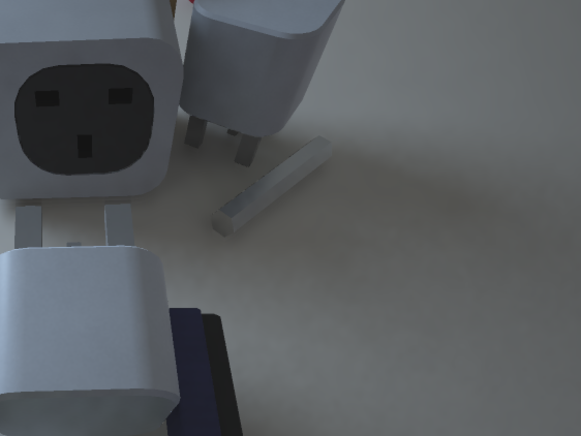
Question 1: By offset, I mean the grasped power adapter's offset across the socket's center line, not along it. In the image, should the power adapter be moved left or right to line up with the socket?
Right

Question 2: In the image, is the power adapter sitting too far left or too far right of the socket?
Left

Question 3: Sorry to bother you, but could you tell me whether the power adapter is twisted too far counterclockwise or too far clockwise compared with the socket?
Clockwise

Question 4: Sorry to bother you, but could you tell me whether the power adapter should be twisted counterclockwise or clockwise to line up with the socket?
Counterclockwise

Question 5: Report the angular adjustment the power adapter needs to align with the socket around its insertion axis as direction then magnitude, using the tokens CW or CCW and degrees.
CCW 2

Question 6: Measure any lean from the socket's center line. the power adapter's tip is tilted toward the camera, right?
yes

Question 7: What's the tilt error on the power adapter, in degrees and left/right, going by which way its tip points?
2° left

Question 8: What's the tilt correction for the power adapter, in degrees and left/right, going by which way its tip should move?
2° right

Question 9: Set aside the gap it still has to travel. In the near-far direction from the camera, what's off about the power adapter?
It's too far from the camera.
